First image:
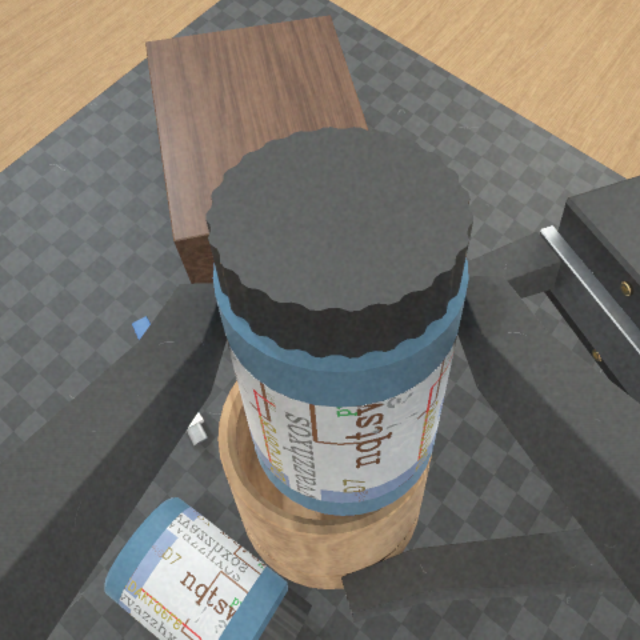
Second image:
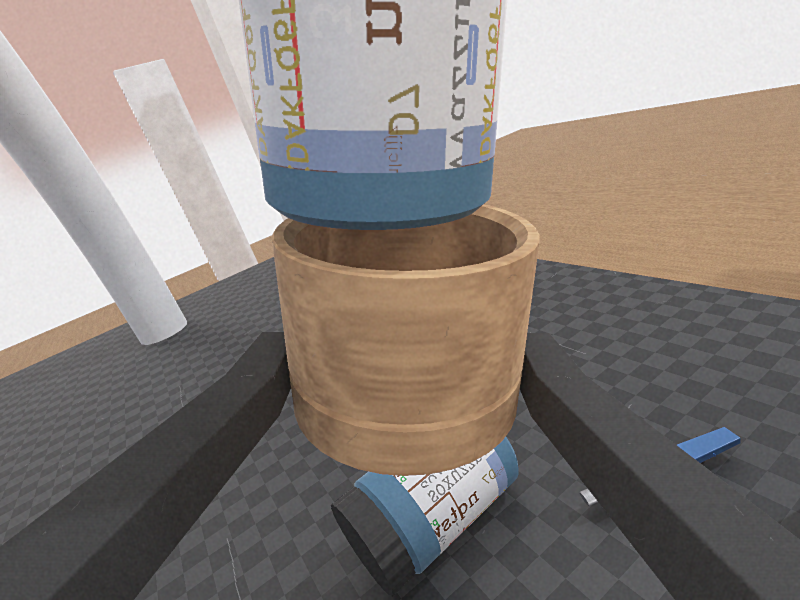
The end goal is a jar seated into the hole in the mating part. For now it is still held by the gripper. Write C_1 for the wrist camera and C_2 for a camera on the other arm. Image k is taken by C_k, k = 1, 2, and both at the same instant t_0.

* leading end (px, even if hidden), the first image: (343, 425)
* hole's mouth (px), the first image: (325, 422)
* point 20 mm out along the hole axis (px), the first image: (323, 384)
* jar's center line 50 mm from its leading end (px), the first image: (341, 306)
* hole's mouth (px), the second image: (405, 226)
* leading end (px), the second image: (379, 200)
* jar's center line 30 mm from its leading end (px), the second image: (375, 36)
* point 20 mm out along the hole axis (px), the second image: (405, 130)
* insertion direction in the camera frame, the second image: [0.00, 0.90, 0.43]
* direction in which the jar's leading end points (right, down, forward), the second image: [0.00, 0.90, 0.43]
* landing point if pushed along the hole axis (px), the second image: (379, 230)
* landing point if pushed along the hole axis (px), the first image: (343, 437)

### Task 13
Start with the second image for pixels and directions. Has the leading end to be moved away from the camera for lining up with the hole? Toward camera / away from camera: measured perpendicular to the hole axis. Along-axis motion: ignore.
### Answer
yes

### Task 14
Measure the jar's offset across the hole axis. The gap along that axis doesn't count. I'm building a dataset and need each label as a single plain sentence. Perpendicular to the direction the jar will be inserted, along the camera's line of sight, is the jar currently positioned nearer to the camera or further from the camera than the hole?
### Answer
It is positioned nearer to the camera.
